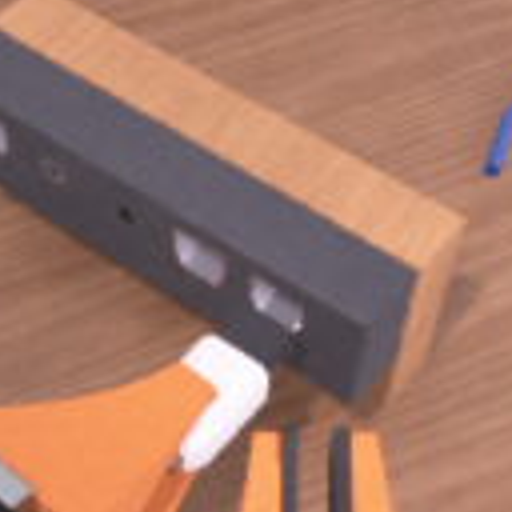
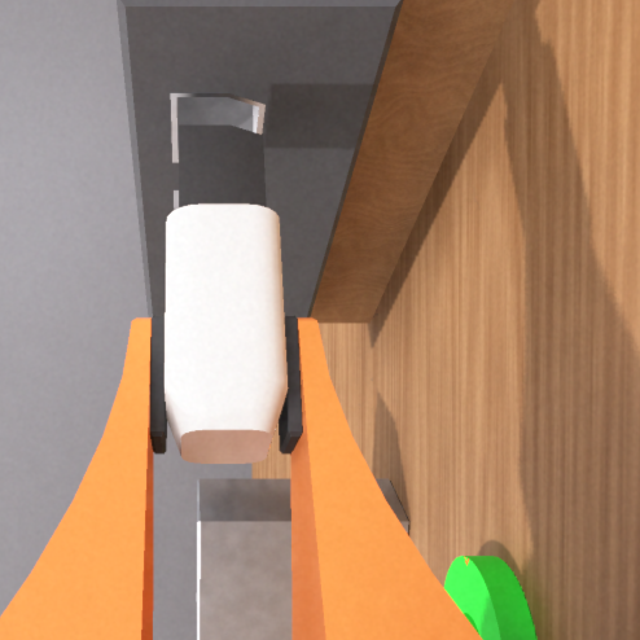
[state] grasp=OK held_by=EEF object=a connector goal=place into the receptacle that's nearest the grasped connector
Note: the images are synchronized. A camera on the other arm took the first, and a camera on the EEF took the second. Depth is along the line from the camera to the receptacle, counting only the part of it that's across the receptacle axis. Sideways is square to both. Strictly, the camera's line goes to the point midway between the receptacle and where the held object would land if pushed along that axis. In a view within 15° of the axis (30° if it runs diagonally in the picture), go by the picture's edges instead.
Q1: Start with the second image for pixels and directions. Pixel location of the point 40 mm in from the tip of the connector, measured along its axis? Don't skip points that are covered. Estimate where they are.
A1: (224, 399)
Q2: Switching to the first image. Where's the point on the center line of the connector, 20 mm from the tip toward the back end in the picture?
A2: (224, 379)
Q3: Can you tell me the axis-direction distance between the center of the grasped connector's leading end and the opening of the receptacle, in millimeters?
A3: 7.6 mm
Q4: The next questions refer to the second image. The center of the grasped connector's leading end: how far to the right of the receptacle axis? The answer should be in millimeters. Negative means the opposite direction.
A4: +0.4
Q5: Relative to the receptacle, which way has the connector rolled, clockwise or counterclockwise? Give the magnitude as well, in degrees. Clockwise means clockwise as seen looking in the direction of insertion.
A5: 0°
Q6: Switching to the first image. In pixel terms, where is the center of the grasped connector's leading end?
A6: (270, 330)
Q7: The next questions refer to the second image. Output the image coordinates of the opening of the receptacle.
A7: (217, 129)
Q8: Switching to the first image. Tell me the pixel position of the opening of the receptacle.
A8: (276, 306)
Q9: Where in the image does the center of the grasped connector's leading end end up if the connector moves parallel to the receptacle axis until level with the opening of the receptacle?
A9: (286, 313)
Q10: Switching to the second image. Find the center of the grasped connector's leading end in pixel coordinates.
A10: (219, 155)
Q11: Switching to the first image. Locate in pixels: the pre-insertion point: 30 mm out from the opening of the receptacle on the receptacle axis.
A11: (208, 378)
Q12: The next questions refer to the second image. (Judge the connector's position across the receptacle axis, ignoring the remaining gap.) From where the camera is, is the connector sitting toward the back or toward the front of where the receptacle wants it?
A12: front
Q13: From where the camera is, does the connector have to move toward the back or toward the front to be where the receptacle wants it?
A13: back
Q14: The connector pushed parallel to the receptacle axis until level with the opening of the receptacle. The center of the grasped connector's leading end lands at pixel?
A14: (219, 116)
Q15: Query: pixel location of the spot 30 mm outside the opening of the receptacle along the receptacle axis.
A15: (219, 294)
